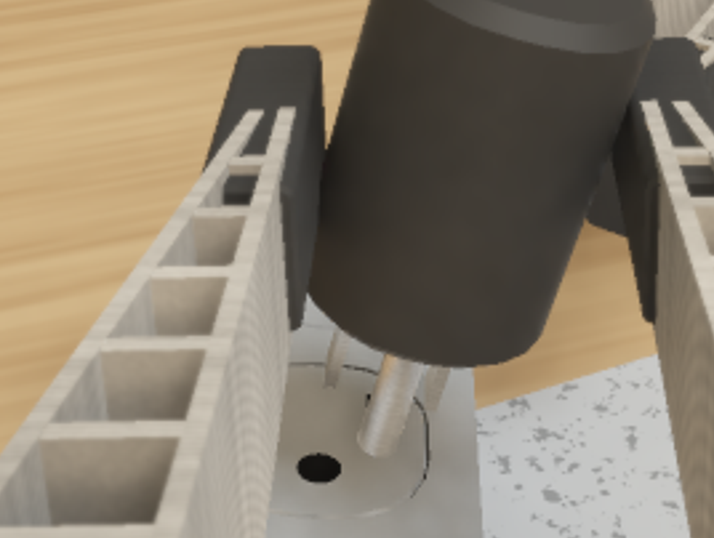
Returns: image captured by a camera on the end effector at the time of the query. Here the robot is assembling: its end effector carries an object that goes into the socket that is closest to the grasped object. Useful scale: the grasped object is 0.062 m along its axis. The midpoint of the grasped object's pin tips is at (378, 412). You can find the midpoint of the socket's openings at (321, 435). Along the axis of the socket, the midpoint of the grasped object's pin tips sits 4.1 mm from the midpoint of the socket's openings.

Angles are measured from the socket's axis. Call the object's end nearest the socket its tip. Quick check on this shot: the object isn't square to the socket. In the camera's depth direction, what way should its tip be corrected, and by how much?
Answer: Toward the camera, 2°

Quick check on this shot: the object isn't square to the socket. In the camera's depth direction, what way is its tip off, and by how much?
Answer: Away from the camera, 2°

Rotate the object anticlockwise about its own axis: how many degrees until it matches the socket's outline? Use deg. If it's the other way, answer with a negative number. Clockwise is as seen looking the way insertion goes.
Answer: 2

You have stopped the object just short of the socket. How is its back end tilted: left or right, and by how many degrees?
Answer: Right, 10°
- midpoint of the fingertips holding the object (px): (468, 105)
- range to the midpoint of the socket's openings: 20.1 cm
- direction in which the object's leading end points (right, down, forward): [-0.27, 0.87, 0.41]
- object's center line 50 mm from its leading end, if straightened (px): (418, 39)
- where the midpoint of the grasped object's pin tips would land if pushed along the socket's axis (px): (375, 439)
